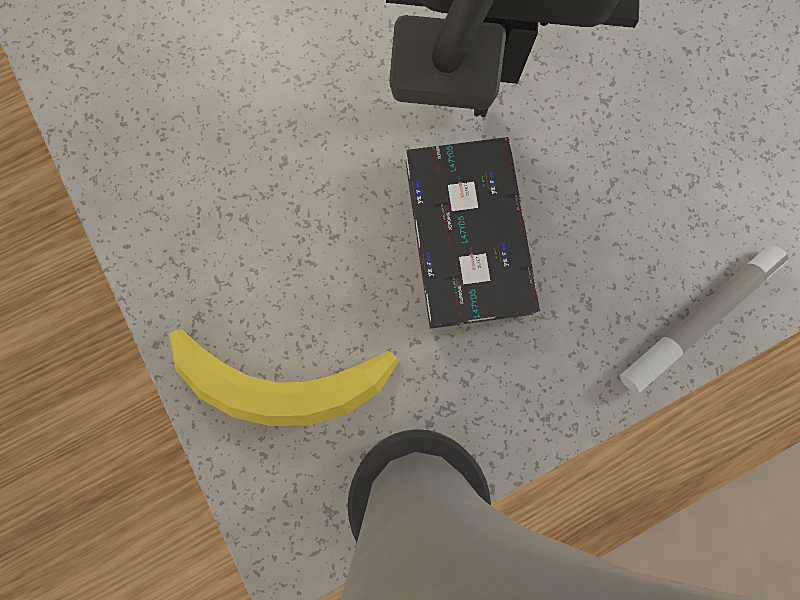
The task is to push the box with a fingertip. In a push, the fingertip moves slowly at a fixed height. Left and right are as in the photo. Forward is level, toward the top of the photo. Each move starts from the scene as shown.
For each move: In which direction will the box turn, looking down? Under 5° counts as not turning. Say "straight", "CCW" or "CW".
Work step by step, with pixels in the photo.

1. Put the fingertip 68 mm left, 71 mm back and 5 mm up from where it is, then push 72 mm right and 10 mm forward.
Center of mass: (469, 233)
Path: (385, 196) to (489, 183)
Looking along the push, its line passes 32 mm left of the center of mass.
Pushing on the left turns it clockwise.
Answer: CW

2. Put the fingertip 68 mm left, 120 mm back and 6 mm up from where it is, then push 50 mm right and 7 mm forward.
Center of mass: (469, 233)
Path: (384, 266) to (458, 256)
Looking along the push, its line passes 16 mm right of the center of mass.
Pushing on the right turns it counterclockwise.
Answer: CCW

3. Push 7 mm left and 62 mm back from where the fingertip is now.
Center of mass: (469, 233)
Path: (480, 104) to (473, 186)
The line of the push goes through the center of mass.
That leaves almost no lever to turn it.
Answer: straight

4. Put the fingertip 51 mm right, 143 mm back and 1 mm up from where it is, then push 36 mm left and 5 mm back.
Center of mass: (469, 233)
Path: (561, 301) to (508, 308)
Looking along the push, its line passes 55 mm left of the center of mass.
Pushing on the left turns it clockwise.
Answer: CW

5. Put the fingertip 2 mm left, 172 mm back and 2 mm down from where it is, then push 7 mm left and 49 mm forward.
Center of mass: (469, 233)
Path: (484, 344) to (472, 272)
Looking along the push, its line passes 2 mm left of the center of mass.
That leaves almost no lever to turn it.
Answer: straight
